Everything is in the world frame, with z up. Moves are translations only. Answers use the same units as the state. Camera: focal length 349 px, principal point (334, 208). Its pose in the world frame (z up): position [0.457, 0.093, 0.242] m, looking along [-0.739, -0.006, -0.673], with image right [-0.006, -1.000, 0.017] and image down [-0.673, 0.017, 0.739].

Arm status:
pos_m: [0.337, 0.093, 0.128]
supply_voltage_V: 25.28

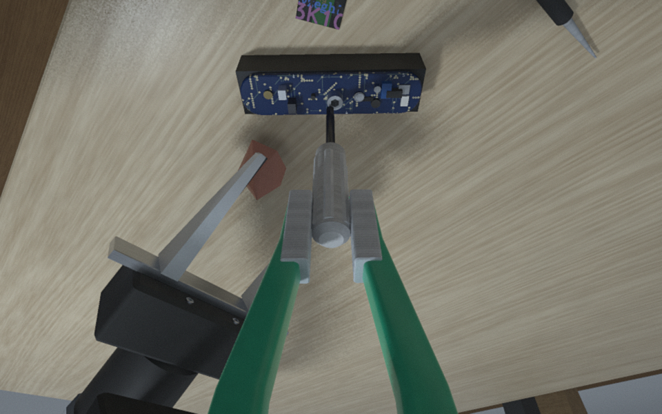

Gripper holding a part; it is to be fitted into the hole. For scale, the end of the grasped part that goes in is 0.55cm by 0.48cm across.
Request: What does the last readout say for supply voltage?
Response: 25.28 V
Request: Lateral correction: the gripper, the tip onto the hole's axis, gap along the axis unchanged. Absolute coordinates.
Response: [0.340, 0.090, 0.128]
